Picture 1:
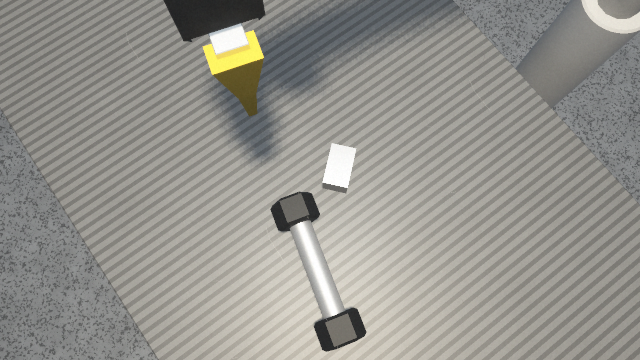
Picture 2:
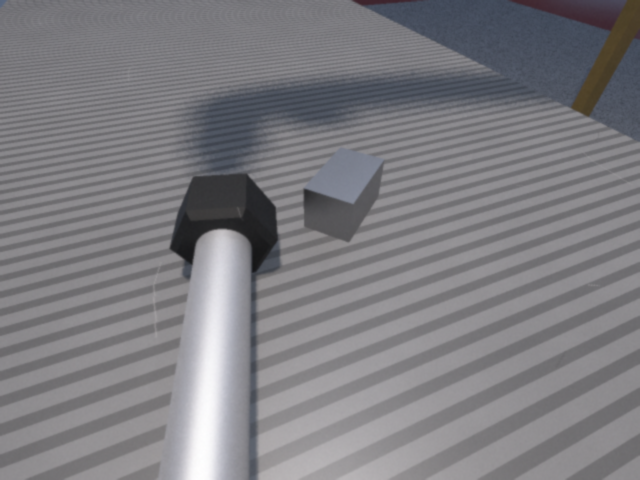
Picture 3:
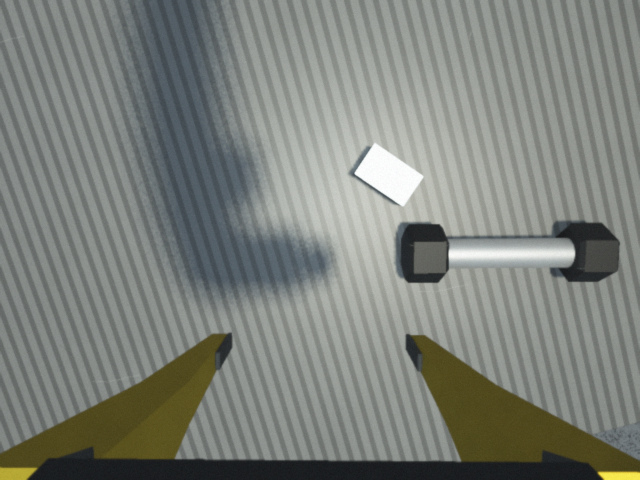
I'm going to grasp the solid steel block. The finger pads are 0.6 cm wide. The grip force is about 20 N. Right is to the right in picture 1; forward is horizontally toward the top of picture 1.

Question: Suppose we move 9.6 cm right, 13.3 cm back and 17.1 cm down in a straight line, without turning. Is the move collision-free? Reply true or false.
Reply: true
